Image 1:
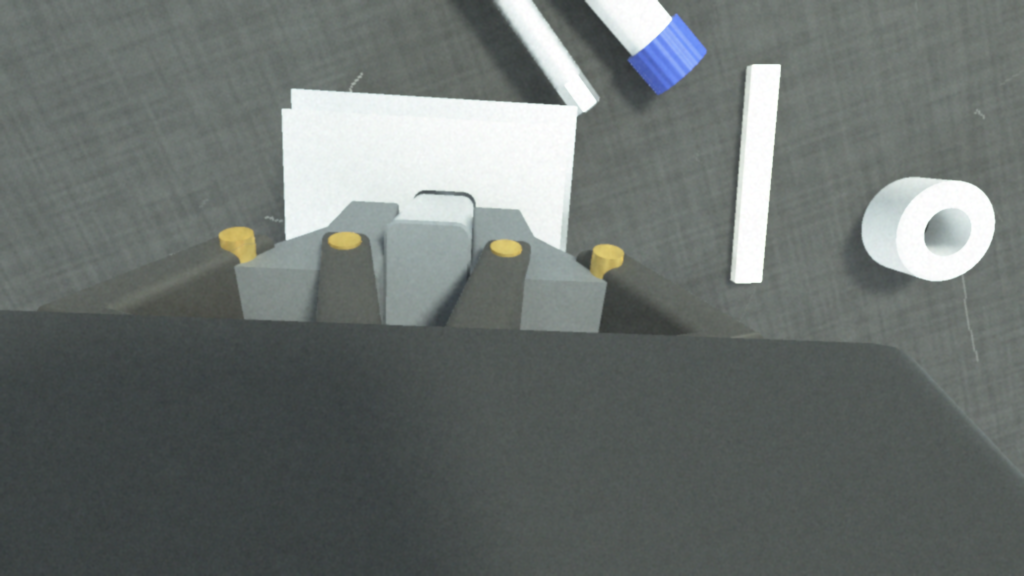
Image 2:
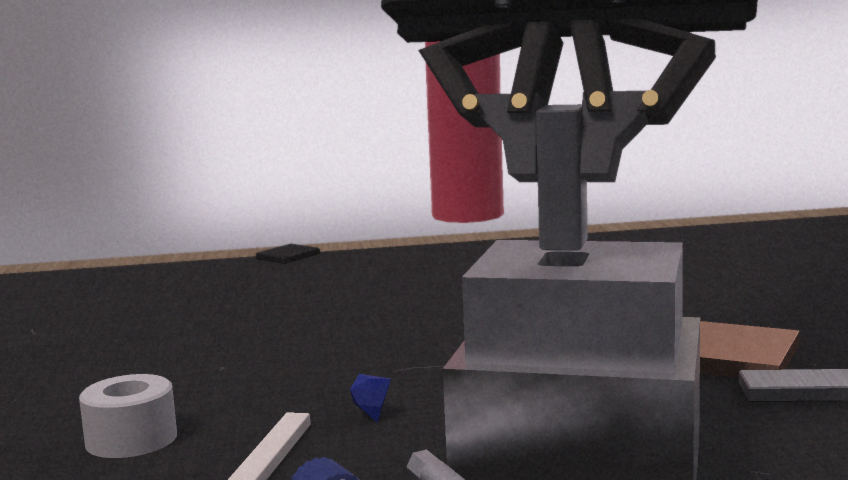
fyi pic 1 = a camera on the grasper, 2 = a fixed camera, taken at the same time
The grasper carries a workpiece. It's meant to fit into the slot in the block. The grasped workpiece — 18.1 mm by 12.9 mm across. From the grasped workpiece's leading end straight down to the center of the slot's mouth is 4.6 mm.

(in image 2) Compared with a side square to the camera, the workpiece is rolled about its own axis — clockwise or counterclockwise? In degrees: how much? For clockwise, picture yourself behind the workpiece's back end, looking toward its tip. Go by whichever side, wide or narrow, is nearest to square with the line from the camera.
9 degrees clockwise

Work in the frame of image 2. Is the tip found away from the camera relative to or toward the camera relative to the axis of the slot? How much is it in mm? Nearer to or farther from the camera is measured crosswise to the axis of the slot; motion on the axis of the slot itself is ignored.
0.0 mm
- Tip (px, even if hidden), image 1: [442, 237]
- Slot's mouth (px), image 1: [443, 233]
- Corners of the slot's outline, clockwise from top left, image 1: [412, 189], [476, 192], [473, 276], [411, 274]
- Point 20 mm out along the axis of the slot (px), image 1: [438, 249]
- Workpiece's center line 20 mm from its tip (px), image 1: [436, 254]
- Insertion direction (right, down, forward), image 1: [-0.05, -0.24, 0.97]
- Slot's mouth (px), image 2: [563, 258]
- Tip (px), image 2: [563, 244]
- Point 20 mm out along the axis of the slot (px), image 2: [562, 194]
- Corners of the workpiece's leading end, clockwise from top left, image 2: [548, 237], [586, 238], [579, 250], [539, 250]
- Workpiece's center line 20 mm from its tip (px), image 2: [562, 179]
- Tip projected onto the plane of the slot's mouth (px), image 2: [564, 258]
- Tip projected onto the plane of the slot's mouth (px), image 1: [443, 233]
